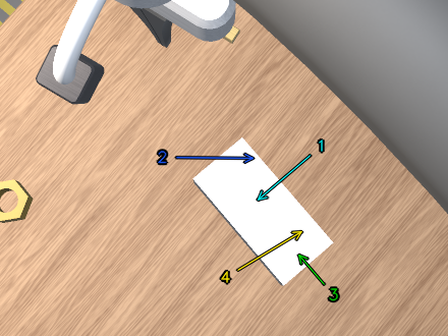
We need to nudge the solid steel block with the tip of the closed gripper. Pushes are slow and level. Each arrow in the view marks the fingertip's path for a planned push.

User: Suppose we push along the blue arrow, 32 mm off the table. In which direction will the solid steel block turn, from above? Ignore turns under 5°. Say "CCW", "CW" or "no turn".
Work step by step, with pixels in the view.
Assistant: The push goes from (176, 157) to (252, 158).
In the view, it goes mostly right.
The center of mass is at (261, 212).
The push's line passes above the center of mass.
Pushing right, above the center of mass, turns it clockwise.
Answer: CW
